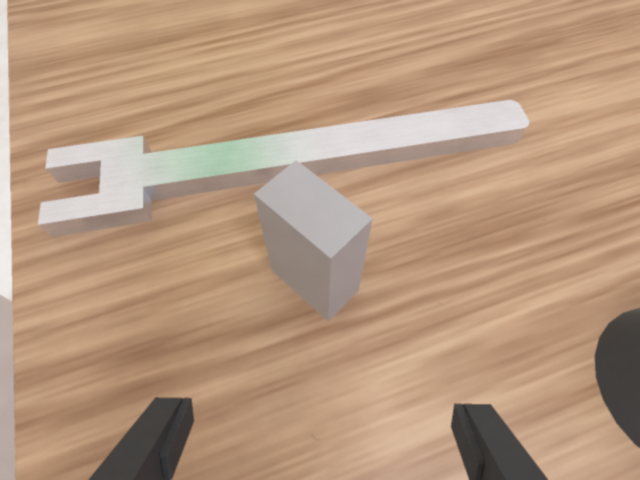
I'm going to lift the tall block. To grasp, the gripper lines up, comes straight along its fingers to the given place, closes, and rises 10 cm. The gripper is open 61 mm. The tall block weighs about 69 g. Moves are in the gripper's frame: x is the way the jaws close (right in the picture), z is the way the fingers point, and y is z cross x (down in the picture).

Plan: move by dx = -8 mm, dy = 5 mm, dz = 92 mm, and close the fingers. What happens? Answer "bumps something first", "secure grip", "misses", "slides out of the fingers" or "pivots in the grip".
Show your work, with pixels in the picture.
Open fingertips: (236, 266) and (377, 268)
Their height above the table: 48 mm
Way in: clear.
The fingers overlap it by 13 mm from their tips.
They meet a corner or a slope.
That's too steep for friction to hold.
Answer: slides out of the fingers

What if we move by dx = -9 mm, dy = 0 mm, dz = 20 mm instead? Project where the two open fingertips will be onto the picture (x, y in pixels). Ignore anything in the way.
(181, 357) and (400, 362)
